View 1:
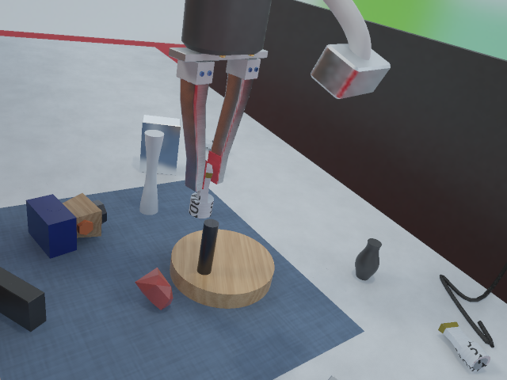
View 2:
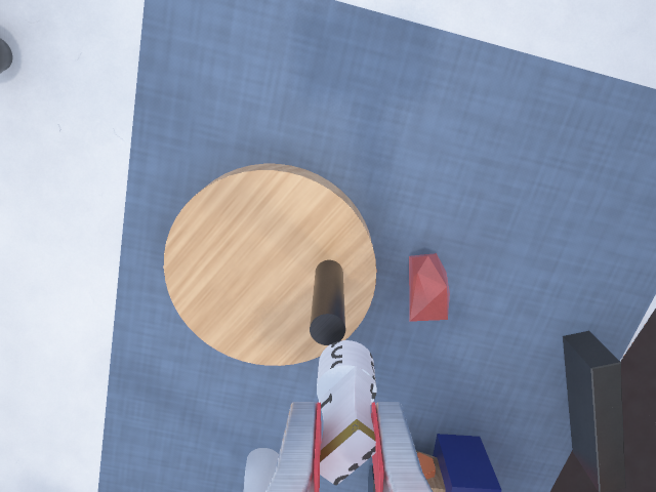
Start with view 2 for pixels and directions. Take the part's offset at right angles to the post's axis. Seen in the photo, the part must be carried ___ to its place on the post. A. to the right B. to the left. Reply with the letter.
B
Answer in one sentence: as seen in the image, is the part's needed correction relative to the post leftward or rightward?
Its needed correction is leftward.
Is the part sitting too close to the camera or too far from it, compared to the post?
Too far
